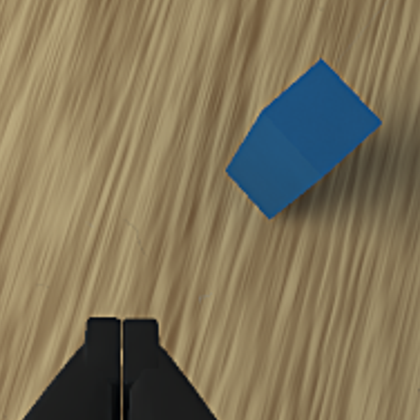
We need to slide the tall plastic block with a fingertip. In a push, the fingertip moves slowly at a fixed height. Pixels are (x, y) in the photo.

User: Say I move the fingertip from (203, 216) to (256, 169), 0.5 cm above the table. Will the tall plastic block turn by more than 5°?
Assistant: Yes.
